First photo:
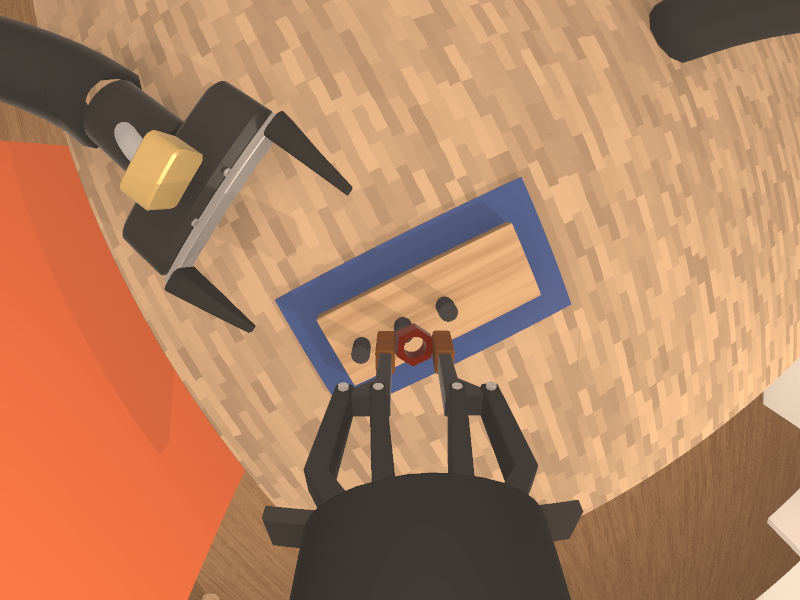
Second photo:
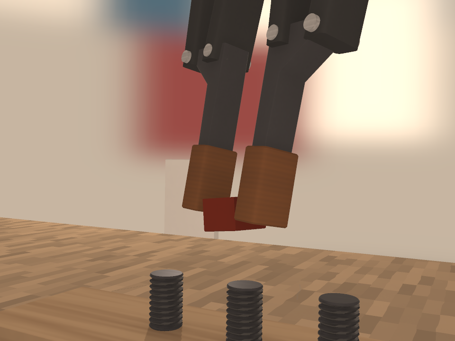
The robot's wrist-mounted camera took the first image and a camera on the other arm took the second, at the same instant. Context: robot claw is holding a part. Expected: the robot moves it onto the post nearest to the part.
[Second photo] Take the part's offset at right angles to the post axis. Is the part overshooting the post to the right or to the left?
left

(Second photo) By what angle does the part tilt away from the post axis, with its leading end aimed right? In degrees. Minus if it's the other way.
+4

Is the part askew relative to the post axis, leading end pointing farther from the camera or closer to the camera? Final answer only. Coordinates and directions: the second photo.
Closer

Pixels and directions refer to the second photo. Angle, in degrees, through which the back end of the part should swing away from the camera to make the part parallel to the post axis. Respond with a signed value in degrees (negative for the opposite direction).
-5

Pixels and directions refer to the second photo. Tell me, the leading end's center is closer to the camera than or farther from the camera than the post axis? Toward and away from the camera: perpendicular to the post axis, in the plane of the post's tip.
Farther

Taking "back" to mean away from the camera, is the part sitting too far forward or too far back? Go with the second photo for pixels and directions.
too far back
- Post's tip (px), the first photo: (404, 334)
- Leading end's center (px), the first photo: (411, 341)
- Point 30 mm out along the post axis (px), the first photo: (406, 352)
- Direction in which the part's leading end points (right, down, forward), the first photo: [-0.14, -0.23, 0.96]
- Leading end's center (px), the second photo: (234, 229)
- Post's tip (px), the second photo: (244, 284)
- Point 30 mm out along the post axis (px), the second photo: (246, 190)
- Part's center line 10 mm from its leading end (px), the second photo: (232, 198)
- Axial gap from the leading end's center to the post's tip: 17 mm
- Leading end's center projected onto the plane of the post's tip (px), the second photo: (233, 282)
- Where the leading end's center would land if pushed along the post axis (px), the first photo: (410, 331)
